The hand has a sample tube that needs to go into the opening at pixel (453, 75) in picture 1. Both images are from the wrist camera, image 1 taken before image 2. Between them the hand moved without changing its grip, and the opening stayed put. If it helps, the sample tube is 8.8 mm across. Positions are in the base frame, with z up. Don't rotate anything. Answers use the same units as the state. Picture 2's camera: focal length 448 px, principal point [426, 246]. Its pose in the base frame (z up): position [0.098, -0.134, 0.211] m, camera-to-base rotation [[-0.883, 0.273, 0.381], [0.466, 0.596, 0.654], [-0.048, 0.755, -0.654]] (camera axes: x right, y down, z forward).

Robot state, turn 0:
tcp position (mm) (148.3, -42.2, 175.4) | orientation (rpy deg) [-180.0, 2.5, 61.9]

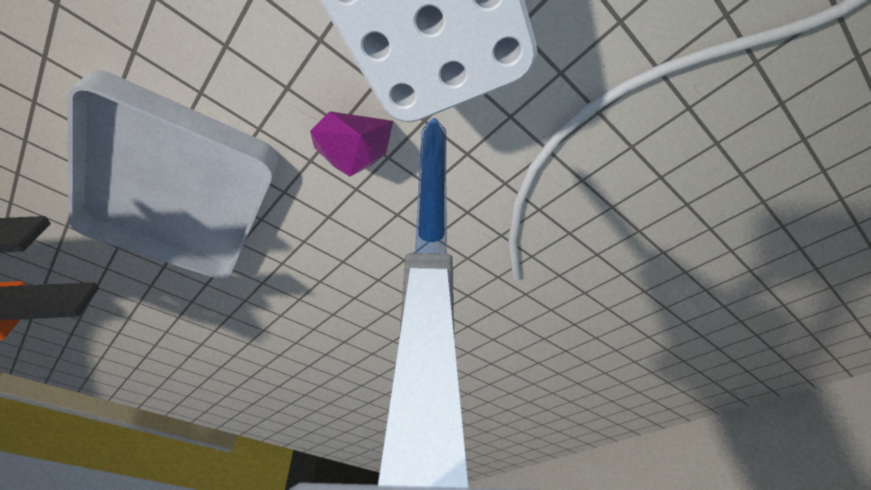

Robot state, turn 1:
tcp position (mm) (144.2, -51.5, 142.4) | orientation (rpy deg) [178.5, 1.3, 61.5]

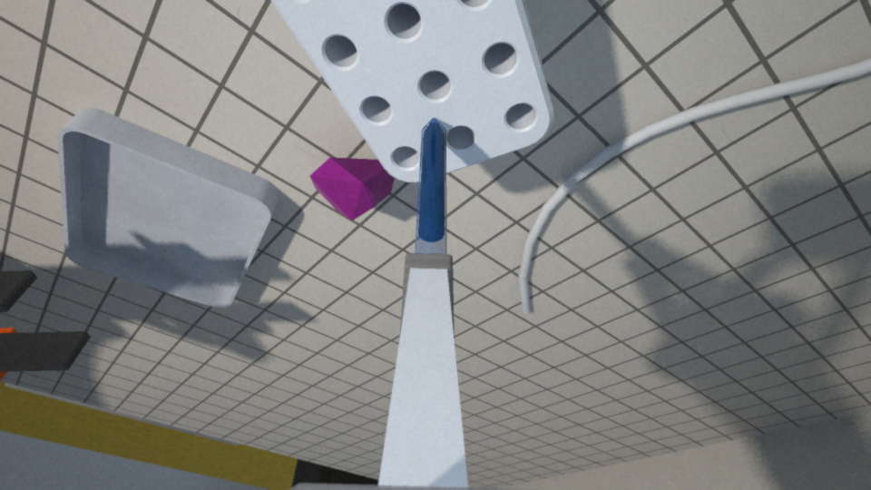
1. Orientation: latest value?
[178.5, 1.3, 61.5]
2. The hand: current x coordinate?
144.2 mm
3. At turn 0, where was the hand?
(148.3, -42.2, 175.4)
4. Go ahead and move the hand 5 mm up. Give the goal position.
(144.2, -51.5, 147.4)
